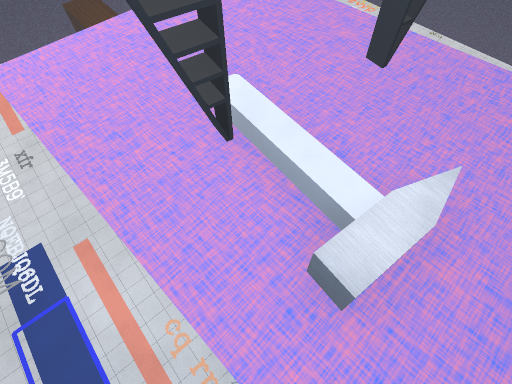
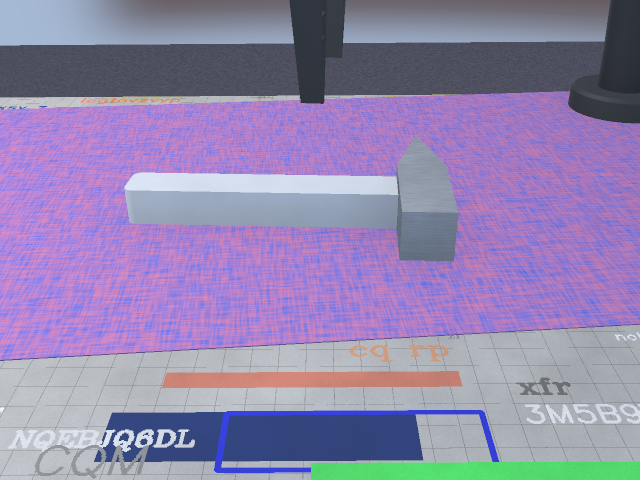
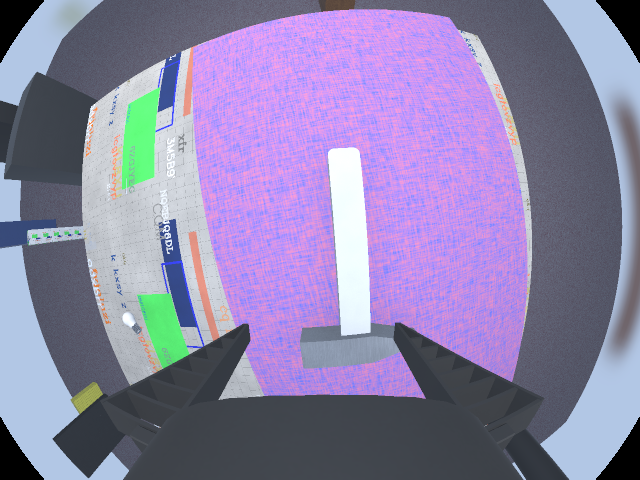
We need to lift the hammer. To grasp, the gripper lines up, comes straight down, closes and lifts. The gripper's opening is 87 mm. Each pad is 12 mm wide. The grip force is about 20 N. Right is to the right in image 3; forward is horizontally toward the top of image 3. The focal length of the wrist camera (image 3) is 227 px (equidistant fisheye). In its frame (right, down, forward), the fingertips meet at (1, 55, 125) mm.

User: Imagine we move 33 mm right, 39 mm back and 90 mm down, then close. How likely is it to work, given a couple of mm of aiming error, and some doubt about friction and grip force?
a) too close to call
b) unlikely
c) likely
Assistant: a
